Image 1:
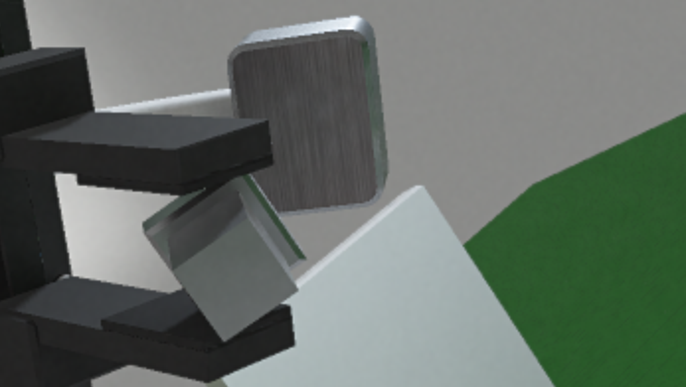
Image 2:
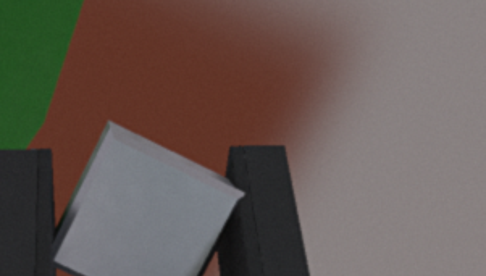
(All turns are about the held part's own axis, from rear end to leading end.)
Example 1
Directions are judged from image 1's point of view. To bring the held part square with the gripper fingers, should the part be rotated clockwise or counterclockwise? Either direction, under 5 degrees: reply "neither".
clockwise
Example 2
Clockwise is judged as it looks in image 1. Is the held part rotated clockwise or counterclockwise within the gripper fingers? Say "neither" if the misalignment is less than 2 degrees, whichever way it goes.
counterclockwise
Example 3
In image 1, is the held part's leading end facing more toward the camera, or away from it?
toward
